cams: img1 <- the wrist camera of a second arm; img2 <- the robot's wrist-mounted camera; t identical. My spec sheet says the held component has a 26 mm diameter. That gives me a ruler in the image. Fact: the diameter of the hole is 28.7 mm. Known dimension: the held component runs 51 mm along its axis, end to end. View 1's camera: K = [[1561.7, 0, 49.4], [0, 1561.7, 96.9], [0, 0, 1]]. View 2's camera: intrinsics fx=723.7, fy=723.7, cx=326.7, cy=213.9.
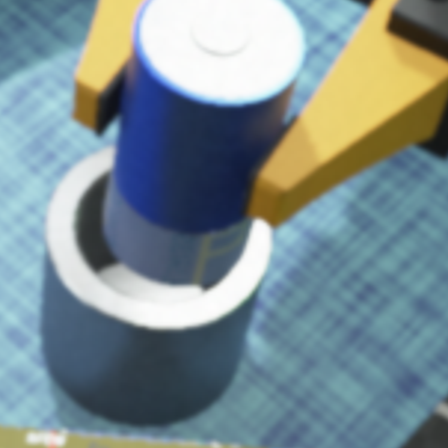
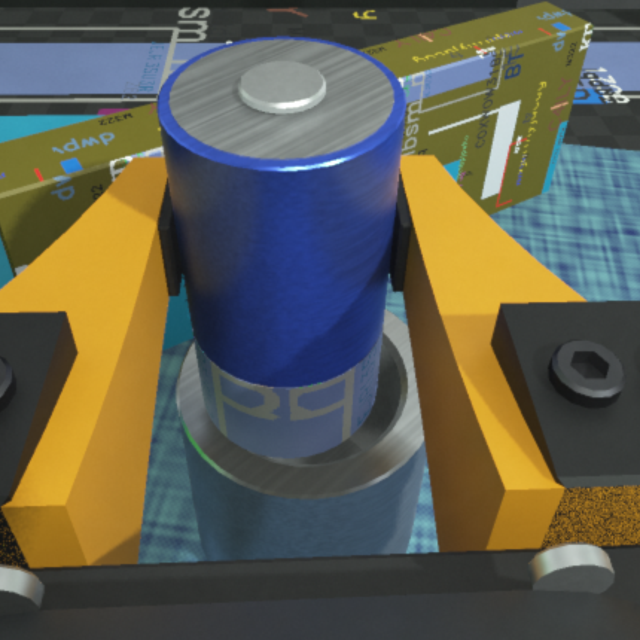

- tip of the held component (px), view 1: x=176, y=226
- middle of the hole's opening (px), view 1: x=158, y=228
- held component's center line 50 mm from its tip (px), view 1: x=219, y=36
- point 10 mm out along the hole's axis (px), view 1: x=163, y=196
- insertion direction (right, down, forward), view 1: [-0.04, 0.62, 0.78]
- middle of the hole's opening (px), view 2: x=307, y=376
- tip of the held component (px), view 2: x=290, y=381
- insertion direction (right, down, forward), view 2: [-0.03, 0.78, 0.63]
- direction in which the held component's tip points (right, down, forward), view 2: [-0.02, 0.76, 0.65]
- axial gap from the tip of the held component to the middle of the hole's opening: 1.1 mm
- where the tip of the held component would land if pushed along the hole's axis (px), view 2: x=290, y=385
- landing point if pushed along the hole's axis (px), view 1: x=176, y=230
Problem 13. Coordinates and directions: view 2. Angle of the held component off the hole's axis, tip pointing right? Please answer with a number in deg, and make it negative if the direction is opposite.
1
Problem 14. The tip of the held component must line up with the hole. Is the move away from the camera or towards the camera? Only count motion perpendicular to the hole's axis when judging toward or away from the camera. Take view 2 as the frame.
away
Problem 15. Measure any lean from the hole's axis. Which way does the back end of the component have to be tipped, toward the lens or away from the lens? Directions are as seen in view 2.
Away from the lens
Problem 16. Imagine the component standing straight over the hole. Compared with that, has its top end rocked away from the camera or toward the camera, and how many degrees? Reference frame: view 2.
Toward the camera, 2 degrees.
